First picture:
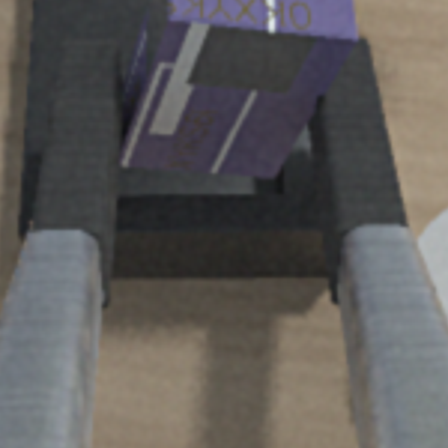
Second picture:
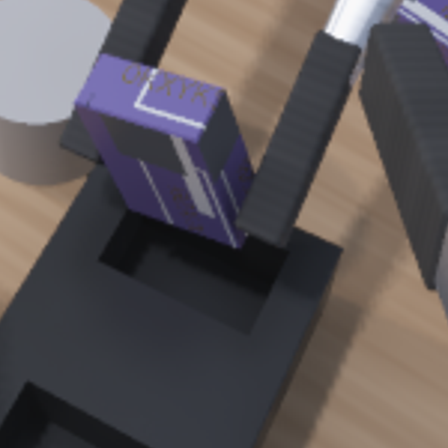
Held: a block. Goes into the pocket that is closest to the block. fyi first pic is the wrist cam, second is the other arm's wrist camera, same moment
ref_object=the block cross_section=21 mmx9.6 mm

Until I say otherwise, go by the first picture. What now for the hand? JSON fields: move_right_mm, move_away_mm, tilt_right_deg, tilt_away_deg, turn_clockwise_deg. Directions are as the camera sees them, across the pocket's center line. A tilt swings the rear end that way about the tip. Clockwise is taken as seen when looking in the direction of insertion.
{"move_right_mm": -1.9, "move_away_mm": 4.5, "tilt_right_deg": -13, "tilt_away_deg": -6, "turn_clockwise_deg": 0}

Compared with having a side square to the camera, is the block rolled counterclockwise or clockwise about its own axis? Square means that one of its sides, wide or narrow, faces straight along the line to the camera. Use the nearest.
Counterclockwise
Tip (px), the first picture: (194, 140)
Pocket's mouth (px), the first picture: (181, 136)
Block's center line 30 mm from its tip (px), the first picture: (252, 15)
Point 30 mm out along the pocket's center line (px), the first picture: (176, 41)
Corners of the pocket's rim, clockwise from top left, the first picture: (82, 81), (279, 80), (284, 193), (77, 195)
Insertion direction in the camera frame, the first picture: [-0.01, 0.47, 0.88]
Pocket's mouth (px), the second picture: (193, 256)
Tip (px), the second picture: (196, 205)
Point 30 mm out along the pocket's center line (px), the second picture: (201, 169)
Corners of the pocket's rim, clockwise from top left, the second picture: (142, 183), (289, 251), (248, 336), (97, 260)
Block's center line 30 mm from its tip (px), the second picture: (154, 111)
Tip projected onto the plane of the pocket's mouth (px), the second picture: (193, 230)
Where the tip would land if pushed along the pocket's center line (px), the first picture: (195, 165)
